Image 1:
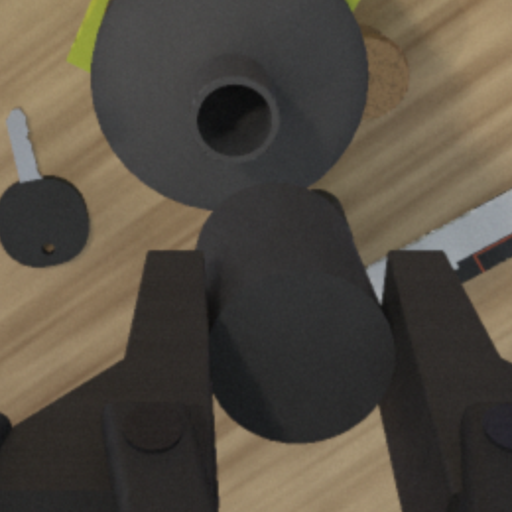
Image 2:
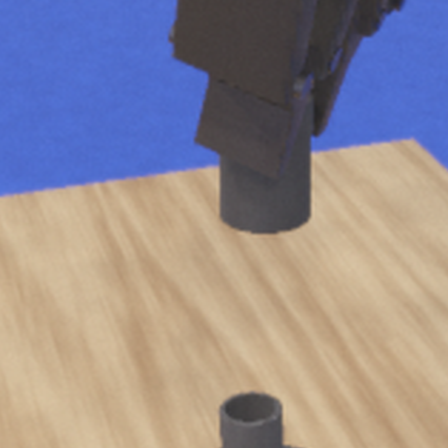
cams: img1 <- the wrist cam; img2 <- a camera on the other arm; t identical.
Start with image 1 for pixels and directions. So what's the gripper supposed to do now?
Move the grasped cap 2 mm left and 4 mm toward the camera. Then push it straight on.
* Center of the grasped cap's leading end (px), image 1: x=273, y=256
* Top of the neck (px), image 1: x=234, y=120
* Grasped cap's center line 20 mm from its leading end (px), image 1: x=295, y=339
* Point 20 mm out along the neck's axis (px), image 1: x=240, y=163
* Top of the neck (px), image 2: x=250, y=407
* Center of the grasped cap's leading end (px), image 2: x=265, y=216
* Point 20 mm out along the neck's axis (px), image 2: x=246, y=320
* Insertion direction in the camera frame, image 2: [0.01, 0.90, 0.43]
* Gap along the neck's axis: 42 mm
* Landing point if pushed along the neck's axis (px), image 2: x=273, y=403
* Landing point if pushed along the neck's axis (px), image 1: x=254, y=146
